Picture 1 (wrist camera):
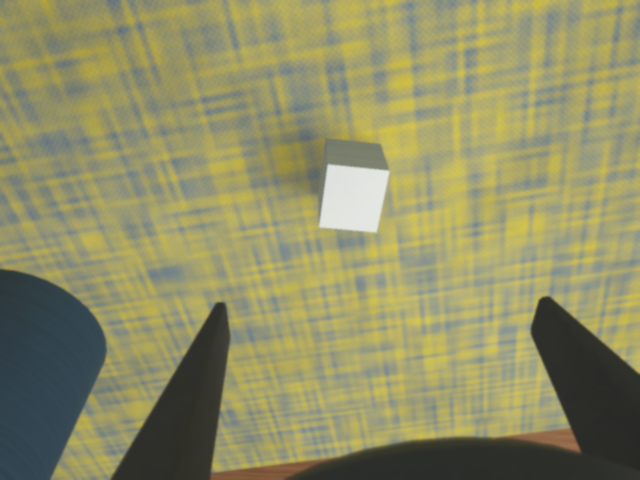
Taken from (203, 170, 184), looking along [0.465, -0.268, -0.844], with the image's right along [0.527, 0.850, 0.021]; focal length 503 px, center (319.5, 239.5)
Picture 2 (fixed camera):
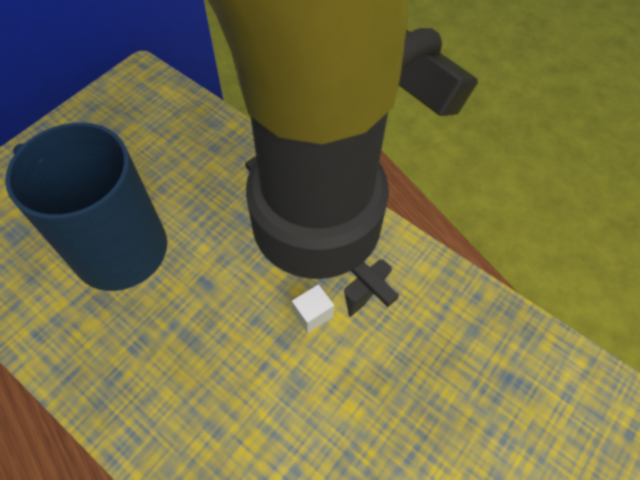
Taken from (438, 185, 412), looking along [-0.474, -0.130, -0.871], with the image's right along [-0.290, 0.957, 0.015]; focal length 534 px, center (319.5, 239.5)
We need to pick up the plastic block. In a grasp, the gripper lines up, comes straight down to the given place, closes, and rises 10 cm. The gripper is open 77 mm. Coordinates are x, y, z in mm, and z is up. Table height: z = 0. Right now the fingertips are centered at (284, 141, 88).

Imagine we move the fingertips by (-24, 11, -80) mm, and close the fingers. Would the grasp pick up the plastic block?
No

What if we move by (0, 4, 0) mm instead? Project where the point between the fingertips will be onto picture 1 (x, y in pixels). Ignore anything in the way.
(395, 311)

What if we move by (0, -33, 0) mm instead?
(274, 367)

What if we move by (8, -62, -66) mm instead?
(234, 285)

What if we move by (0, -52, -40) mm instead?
(234, 302)

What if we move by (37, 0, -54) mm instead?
(410, 284)

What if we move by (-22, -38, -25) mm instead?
(222, 266)
